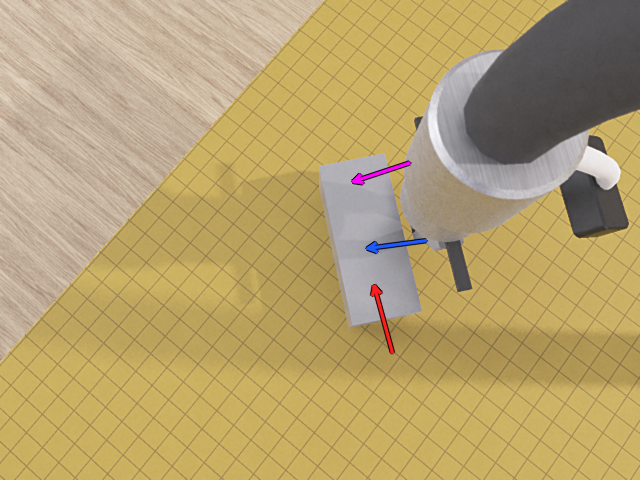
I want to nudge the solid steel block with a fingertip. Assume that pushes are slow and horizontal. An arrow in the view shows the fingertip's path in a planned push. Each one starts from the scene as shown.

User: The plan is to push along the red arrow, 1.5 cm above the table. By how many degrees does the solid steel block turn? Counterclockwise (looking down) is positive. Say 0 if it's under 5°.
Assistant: 0

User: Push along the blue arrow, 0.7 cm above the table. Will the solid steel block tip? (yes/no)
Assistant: no
